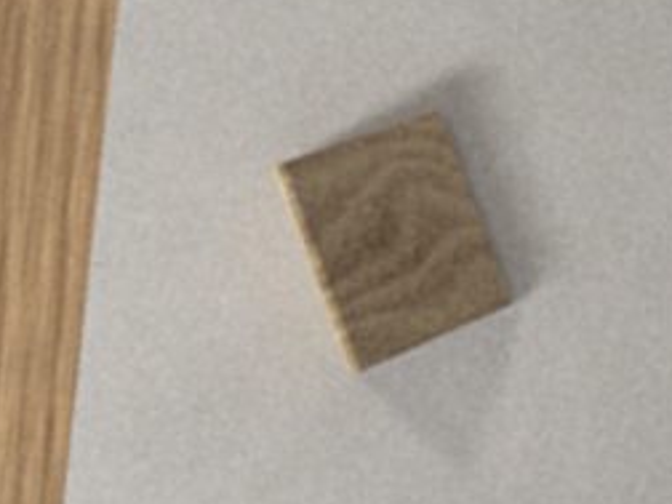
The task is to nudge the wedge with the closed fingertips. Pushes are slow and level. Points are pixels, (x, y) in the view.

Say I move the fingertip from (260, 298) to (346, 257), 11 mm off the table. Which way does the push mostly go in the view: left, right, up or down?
right

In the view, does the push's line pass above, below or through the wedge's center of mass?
Through it

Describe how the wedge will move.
It slides along with almost no turn.
